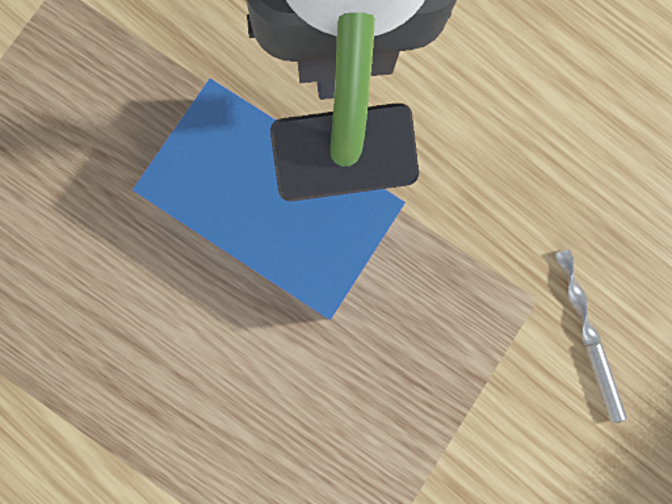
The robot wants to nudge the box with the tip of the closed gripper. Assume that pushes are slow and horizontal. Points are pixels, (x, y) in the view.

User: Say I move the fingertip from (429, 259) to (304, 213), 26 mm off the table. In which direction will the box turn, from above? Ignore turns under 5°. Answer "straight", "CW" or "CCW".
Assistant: straight
